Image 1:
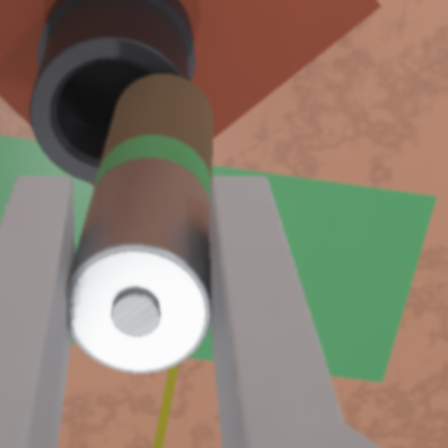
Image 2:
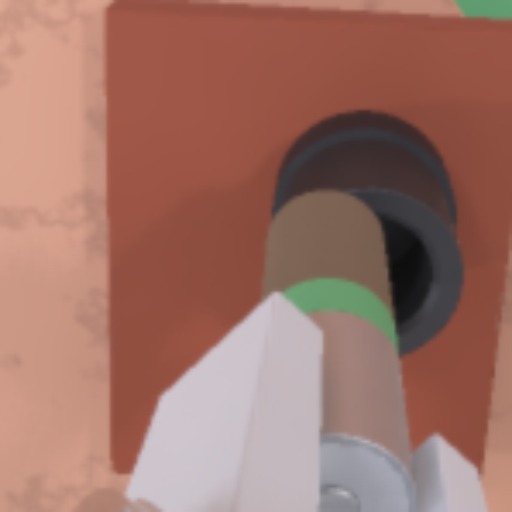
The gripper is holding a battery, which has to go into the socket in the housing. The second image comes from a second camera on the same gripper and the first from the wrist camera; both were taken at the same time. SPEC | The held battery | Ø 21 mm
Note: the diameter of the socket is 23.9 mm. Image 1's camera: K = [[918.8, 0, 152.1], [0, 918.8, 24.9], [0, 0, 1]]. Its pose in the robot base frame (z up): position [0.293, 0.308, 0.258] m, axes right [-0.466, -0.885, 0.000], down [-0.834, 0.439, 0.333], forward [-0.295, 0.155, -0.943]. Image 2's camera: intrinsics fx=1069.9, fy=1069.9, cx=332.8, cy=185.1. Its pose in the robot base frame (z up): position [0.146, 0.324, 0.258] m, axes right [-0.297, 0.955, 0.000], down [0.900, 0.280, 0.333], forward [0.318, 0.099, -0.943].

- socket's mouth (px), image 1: (111, 114)
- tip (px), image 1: (163, 119)
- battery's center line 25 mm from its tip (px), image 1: (156, 171)
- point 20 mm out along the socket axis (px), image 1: (106, 158)
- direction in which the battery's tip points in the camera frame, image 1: [0.07, -0.29, 0.95]
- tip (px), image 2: (325, 242)
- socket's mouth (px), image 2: (368, 278)
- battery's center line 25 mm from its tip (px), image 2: (326, 314)
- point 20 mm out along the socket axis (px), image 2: (372, 328)
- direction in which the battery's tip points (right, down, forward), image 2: [-0.02, -0.41, 0.91]
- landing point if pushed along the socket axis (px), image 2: (325, 237)
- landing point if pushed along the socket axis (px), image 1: (163, 115)
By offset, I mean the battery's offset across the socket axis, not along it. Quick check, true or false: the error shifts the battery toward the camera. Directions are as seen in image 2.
True
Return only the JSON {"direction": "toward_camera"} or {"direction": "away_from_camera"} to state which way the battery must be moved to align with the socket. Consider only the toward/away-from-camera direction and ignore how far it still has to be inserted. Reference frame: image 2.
{"direction": "away_from_camera"}
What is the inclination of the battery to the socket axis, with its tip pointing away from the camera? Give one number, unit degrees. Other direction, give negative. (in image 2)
-5
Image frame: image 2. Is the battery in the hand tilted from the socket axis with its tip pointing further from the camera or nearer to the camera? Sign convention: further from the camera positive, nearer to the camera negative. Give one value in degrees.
-5
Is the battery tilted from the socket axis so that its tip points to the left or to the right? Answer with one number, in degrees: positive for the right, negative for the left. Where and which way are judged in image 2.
-1
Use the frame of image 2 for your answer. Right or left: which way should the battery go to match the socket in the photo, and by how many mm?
Right, 8 mm
